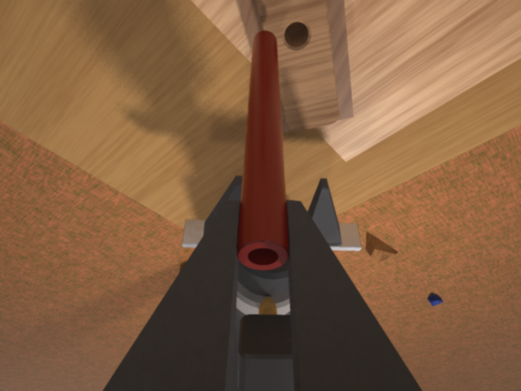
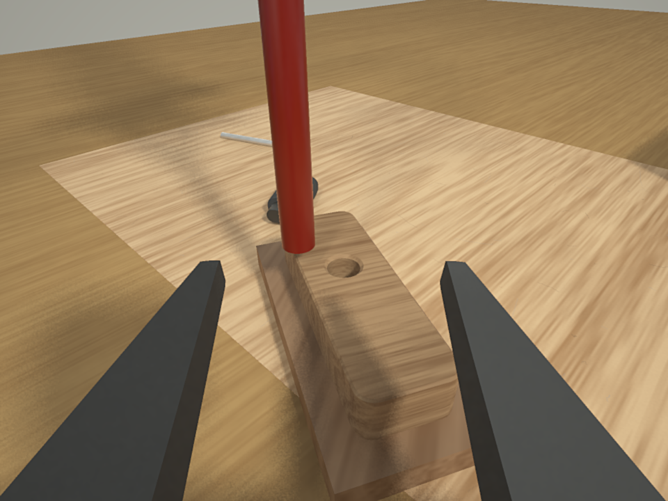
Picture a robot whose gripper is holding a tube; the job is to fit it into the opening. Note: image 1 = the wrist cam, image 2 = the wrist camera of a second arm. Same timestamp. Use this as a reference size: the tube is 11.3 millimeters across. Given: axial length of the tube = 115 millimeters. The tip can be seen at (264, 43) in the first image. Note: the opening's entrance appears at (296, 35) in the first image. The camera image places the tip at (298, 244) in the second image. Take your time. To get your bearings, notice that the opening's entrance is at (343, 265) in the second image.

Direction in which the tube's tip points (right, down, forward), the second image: [0.01, 0.83, 0.56]
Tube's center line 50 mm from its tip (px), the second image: (287, 91)
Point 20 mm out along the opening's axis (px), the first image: (299, 53)
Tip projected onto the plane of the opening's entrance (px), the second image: (300, 266)
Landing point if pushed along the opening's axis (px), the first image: (264, 35)
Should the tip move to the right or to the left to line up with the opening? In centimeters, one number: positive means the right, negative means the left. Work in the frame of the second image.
1.52
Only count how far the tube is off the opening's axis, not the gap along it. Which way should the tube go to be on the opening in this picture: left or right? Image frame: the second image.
right
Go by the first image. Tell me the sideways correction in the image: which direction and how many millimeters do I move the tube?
Right, 15.1 mm
